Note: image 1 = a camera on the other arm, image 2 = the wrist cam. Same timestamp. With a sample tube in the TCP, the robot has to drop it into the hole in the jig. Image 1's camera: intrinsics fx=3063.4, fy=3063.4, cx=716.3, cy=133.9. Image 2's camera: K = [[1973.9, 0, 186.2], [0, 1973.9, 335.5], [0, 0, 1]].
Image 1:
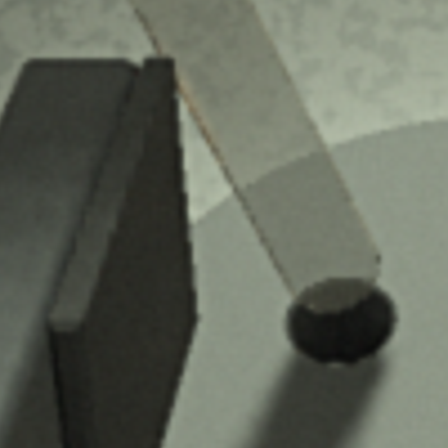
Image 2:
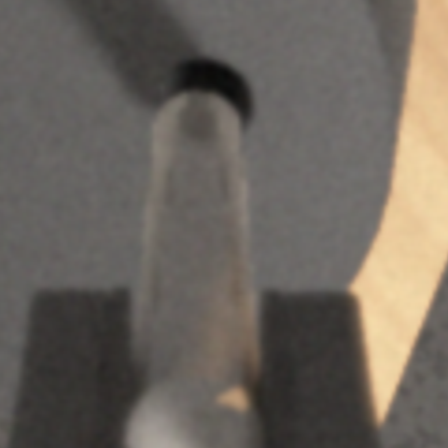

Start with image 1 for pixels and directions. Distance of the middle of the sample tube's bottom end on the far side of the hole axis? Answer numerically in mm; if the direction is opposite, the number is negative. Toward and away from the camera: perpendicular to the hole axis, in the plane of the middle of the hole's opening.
0.2
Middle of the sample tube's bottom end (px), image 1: [336, 276]
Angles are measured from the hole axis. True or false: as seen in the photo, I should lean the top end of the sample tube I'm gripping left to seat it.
False
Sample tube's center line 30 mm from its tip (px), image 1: [212, 41]
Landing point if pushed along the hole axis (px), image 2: [206, 104]
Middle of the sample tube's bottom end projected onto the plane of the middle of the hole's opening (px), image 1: [342, 318]
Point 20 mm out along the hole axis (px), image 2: [170, 204]
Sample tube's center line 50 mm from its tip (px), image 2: [195, 336]
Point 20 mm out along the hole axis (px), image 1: [321, 170]
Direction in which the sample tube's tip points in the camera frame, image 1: [0.23, 0.64, 0.73]
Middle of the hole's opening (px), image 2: [205, 102]
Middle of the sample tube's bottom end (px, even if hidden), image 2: [197, 132]
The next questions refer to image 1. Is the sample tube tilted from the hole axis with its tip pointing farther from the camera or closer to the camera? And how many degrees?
Closer, 2.7°
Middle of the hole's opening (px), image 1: [341, 321]
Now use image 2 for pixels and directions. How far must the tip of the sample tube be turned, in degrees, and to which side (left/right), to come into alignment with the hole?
5.0 degrees, right
